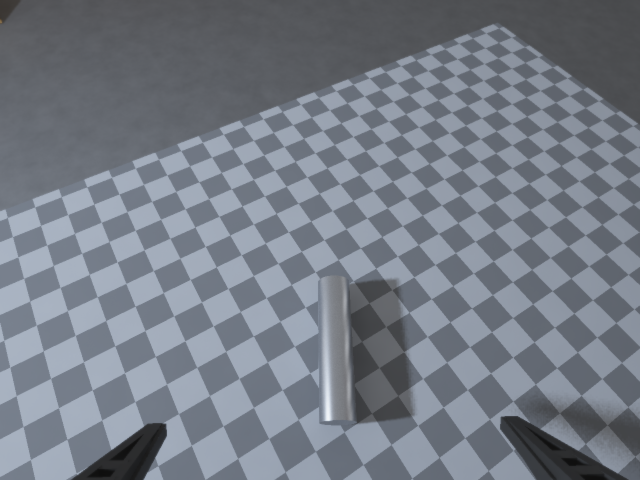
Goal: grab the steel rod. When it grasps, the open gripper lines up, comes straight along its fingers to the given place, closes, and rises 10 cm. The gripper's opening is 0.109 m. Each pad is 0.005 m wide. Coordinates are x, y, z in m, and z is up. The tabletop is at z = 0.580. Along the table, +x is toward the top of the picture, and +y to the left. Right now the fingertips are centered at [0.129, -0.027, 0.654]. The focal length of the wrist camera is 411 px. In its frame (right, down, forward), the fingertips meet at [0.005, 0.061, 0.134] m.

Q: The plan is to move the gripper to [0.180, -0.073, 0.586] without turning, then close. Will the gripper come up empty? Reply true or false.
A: false

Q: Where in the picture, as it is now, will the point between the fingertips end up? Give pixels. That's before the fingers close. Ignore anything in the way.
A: [413, 337]

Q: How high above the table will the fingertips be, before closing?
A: 0.006 m

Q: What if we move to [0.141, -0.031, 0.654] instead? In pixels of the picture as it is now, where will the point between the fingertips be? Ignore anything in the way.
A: [347, 385]

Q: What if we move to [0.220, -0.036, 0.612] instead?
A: [345, 249]

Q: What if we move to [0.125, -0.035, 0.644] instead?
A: [359, 441]

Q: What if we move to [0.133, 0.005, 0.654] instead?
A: [240, 410]
